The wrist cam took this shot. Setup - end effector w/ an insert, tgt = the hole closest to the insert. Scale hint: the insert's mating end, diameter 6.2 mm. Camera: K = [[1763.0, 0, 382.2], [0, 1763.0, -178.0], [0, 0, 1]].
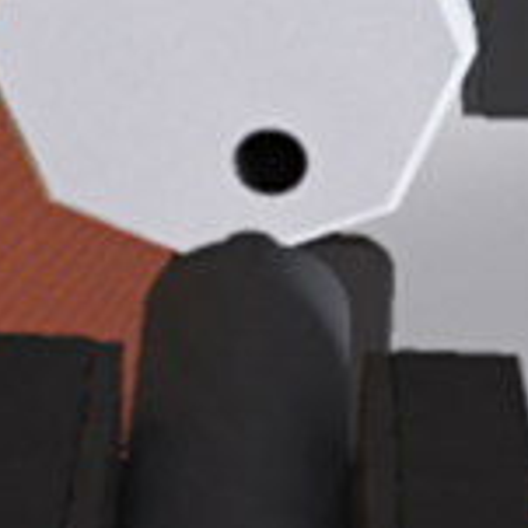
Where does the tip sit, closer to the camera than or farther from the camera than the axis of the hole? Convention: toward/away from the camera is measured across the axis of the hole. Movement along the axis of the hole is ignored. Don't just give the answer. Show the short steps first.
Tip at (250, 255), hole at (270, 162)
Gap along the axis ≈ 24.7 mm
Pushed straight in, it lands at (269, 123)
Its miss has a component of 38.5 px closer to the camera
Scale that way ≈ 9.18 px/mm
Offset = 38.5 / 9.18 = 4.2 mm
=> closer

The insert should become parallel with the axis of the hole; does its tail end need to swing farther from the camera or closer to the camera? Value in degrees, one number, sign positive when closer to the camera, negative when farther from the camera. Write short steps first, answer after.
Tip at (250, 255)
20 mm back along its center line: (239, 439)
If it were straight, that would be at (229, 398)
The difference has a component of 42.6 px farther from the camera
At about 11.55 px/mm, that's 42.6 / 11.55 = 3.7 mm
Its tail end leans asin(3.7 / 20) = 11° that way, so its tip points closer to the camera
=> 11

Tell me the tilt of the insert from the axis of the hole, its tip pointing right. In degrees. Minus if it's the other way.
-3

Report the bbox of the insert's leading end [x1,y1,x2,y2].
[213, 227, 286, 283]

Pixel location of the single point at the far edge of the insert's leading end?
(245, 283)

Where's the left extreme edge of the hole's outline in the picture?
(235, 157)

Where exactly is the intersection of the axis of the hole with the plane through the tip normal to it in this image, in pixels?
(250, 299)
